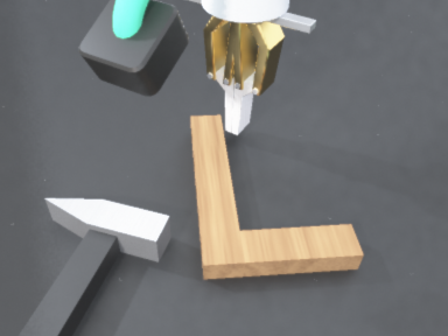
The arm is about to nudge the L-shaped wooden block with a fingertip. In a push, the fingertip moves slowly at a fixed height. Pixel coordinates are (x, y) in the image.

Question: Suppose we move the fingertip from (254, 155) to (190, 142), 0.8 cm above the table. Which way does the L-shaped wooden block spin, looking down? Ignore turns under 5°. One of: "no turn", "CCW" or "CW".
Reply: CCW
